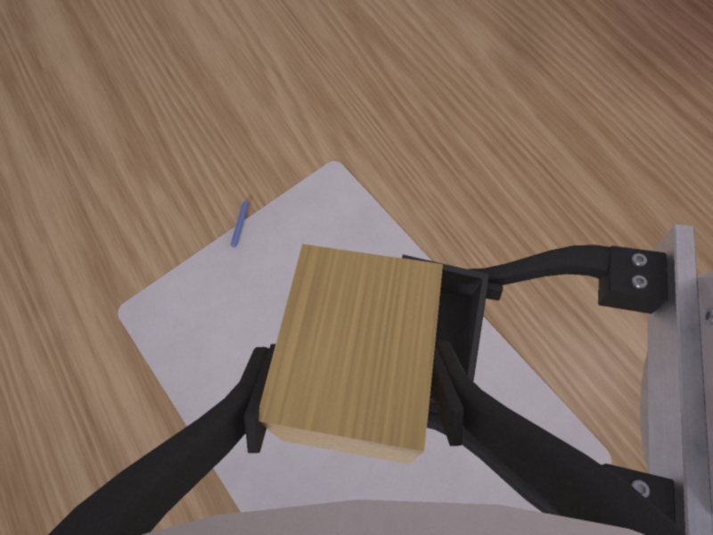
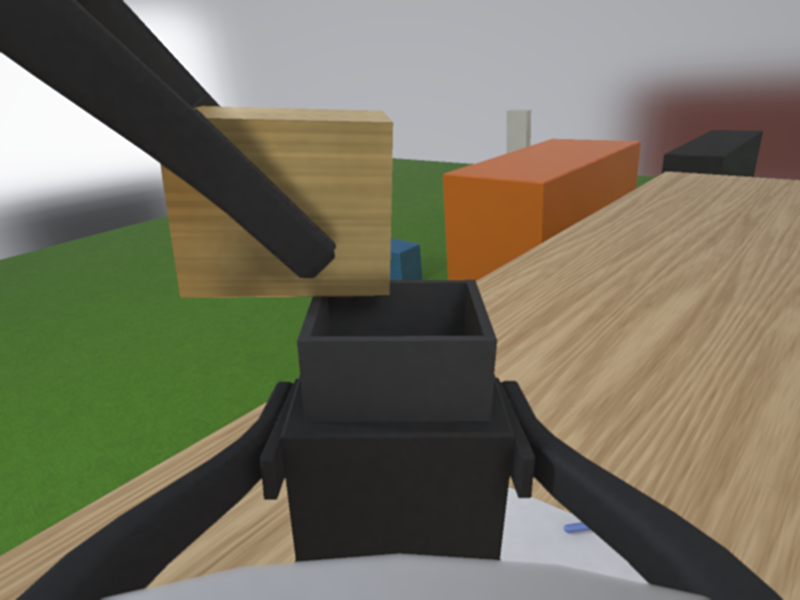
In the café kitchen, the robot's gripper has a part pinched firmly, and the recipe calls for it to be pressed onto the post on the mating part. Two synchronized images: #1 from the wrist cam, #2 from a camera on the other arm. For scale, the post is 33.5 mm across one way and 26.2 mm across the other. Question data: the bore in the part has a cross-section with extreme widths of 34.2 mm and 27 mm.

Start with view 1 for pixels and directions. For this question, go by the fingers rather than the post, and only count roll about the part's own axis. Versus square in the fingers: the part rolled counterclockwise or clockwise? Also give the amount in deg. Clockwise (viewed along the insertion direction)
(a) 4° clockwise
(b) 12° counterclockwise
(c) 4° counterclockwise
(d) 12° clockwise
d
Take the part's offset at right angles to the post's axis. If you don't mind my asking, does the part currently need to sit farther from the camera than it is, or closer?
farther
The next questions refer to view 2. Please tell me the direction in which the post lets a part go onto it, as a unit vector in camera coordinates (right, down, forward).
[0.00, 0.91, 0.42]
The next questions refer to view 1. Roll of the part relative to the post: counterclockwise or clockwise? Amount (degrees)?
Counterclockwise, 5°
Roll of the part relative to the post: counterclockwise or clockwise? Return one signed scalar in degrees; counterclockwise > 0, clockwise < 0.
5
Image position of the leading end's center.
(358, 375)
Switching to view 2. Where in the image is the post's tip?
(397, 306)
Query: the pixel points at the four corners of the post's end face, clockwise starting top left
(318, 280), (475, 279), (497, 340), (296, 341)
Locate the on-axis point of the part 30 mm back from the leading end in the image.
(286, 124)
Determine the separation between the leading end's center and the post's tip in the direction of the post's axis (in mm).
1 mm
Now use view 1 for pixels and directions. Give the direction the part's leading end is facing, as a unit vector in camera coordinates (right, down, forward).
[0.01, 0.46, 0.89]
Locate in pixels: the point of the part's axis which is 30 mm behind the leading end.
(356, 339)
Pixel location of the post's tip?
(435, 315)
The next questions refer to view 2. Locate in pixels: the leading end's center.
(295, 268)
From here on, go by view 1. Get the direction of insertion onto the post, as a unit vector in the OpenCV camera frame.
[0.00, 0.43, 0.91]
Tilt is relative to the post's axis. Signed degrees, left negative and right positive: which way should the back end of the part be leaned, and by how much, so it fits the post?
+2°
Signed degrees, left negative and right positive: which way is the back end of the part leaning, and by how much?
-2°
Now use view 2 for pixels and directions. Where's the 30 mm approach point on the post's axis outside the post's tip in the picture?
(396, 142)
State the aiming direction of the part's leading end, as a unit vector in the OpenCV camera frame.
[-0.03, 0.92, 0.40]
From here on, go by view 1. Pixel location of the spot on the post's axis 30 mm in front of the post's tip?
(456, 271)
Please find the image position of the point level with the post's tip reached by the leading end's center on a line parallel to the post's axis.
(358, 376)
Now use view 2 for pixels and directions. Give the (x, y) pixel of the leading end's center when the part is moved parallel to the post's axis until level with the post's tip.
(295, 273)
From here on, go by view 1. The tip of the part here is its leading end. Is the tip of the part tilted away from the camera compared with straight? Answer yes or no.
no
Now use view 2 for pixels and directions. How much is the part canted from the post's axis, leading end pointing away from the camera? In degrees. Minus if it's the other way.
-1
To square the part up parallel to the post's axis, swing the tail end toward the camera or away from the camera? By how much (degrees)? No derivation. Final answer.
Toward, 1°
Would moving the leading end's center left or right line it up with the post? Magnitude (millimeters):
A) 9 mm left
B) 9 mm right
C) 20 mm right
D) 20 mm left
C
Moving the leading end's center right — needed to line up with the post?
Yes
